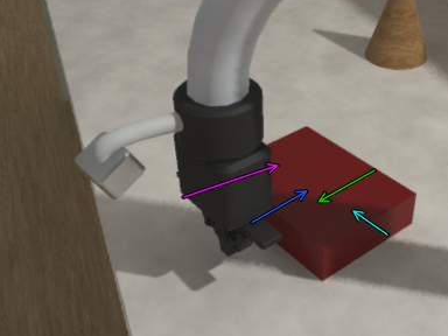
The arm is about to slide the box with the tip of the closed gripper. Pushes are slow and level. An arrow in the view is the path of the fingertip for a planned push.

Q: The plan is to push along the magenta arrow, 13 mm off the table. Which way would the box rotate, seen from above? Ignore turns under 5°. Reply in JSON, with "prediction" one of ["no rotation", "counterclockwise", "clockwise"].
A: {"prediction": "clockwise"}

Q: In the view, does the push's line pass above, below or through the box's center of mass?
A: Above it

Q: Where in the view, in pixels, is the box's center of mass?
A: (313, 195)

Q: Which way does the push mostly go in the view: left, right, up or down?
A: right

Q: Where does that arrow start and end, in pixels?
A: From (183, 197) to (277, 165)
